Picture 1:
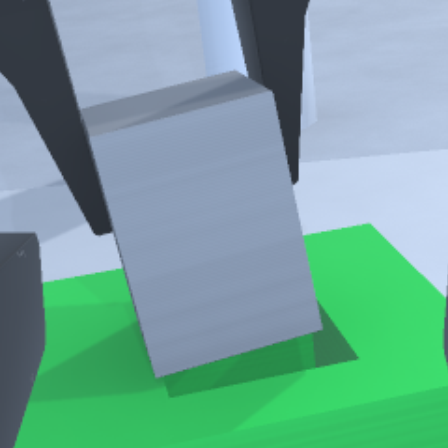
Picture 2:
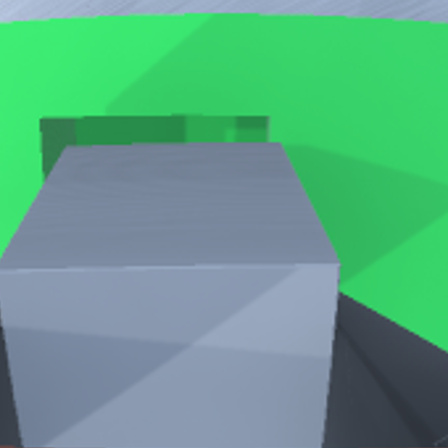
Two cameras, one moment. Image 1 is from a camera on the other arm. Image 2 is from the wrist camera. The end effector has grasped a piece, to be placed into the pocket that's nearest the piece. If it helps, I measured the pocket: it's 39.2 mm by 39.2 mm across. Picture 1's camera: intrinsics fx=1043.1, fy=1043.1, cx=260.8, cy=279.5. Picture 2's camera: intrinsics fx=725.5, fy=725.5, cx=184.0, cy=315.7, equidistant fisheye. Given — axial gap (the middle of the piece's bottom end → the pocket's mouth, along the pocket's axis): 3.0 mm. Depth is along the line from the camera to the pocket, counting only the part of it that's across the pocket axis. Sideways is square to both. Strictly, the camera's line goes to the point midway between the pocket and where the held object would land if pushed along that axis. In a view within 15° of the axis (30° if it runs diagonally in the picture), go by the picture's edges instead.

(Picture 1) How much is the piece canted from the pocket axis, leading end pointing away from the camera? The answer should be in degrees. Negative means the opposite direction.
-3.3

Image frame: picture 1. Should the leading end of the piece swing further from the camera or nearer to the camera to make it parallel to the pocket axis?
Further

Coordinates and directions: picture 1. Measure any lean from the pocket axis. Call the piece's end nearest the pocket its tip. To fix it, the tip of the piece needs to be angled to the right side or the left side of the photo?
It needs to be angled to the left side.

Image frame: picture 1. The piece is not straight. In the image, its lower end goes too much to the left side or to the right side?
right

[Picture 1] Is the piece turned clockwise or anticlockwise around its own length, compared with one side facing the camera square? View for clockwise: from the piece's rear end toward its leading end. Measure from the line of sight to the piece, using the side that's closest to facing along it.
Anticlockwise

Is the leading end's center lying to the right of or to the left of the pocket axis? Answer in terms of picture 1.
Left

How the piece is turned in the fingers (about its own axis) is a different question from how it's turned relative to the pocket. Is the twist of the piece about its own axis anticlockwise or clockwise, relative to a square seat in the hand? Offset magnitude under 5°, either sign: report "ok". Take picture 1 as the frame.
ok
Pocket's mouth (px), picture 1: (245, 337)
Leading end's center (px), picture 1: (224, 324)
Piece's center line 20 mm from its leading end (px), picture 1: (203, 238)
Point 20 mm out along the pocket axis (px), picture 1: (234, 252)
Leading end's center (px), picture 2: (175, 242)
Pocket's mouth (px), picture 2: (155, 226)
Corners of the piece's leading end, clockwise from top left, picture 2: (66, 146), (280, 141), (273, 330), (82, 333)
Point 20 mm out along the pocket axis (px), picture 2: (137, 265)
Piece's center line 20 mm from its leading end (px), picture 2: (173, 293)
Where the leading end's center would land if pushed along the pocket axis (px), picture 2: (177, 237)
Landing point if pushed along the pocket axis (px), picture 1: (226, 337)
